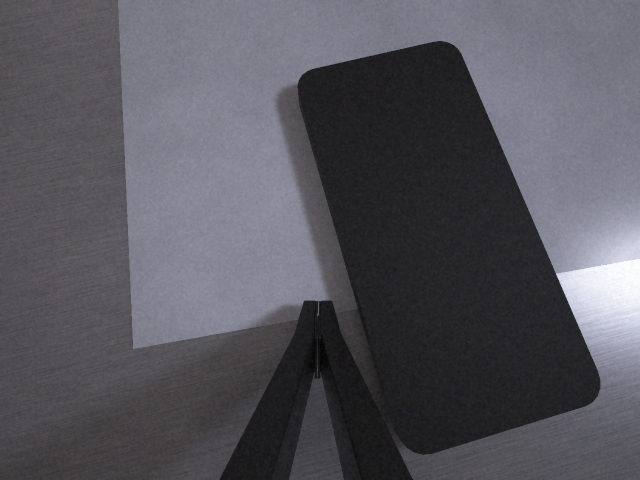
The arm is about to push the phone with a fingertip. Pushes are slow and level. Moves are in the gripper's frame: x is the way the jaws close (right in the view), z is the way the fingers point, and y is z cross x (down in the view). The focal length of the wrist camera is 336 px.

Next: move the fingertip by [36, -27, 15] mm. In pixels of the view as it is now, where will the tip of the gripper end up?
[406, 241]

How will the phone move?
It slides along with almost no turn.

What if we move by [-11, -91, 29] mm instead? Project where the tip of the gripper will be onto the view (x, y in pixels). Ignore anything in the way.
[291, 72]
